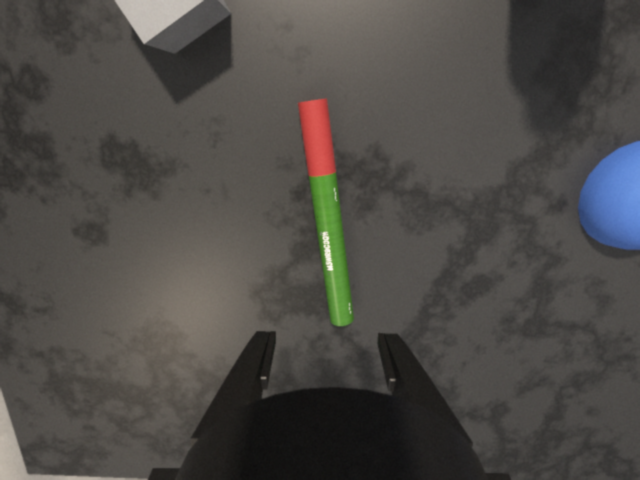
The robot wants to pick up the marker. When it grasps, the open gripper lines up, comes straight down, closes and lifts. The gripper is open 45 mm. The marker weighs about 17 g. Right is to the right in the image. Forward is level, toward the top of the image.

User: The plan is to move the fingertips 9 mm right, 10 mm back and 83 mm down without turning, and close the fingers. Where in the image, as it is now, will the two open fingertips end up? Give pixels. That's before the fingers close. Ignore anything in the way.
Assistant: [304, 273] and [372, 274]

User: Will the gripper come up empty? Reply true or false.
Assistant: false

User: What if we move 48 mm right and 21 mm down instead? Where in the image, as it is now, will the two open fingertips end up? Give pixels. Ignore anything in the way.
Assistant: [378, 310] and [468, 312]

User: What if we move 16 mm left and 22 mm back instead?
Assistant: [244, 375] and [340, 377]

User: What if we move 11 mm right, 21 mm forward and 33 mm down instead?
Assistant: [303, 262] and [391, 264]

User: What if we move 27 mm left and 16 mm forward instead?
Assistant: [211, 305] and [315, 306]

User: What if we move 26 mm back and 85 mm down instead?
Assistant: [291, 293] and [357, 294]

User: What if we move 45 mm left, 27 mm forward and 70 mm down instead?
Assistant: [212, 227] and [287, 229]

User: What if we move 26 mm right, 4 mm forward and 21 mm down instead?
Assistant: [334, 303] and [425, 304]

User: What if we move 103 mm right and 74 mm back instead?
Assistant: [482, 458] and [570, 459]
